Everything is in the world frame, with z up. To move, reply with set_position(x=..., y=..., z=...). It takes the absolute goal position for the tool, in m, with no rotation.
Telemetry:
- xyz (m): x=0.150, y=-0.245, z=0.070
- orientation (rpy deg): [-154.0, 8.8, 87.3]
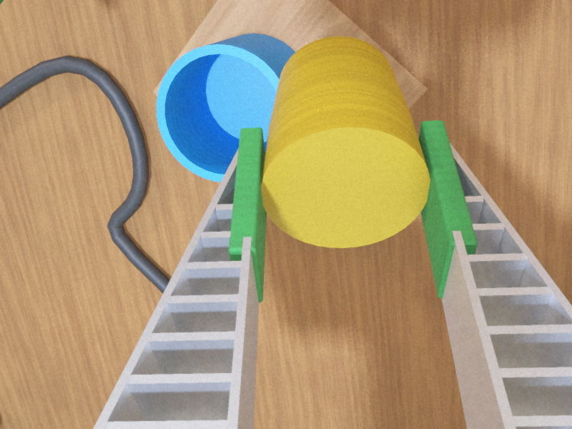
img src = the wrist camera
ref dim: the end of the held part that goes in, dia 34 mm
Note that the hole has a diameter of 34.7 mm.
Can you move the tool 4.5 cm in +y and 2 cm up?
set_position(x=0.150, y=-0.200, z=0.090)
